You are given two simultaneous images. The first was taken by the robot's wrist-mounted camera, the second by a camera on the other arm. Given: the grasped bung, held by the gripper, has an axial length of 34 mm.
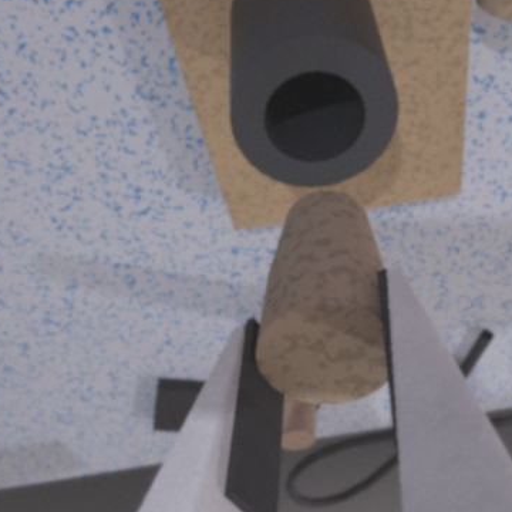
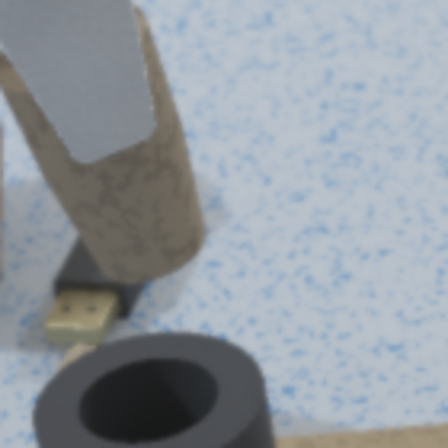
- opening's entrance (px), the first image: (315, 119)
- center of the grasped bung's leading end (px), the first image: (326, 226)
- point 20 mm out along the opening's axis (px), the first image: (323, 180)
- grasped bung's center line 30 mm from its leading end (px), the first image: (327, 338)
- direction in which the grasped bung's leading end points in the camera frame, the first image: [0.00, -0.70, 0.72]
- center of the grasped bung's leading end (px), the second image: (152, 247)
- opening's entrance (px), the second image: (148, 399)
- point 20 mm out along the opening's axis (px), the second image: (124, 288)
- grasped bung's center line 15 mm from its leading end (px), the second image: (117, 162)
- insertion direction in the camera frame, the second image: [0.14, 0.79, 0.59]
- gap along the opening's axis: 2.7 cm
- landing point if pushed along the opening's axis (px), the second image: (183, 399)
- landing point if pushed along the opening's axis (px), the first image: (315, 142)

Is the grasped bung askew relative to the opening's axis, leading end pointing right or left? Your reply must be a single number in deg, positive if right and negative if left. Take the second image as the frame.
9.1

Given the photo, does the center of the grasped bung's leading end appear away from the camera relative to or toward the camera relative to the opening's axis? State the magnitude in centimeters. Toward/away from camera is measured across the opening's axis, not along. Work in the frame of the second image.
toward, 0.2 cm

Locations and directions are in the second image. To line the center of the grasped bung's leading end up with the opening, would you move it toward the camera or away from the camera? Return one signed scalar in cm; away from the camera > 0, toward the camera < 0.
0.2
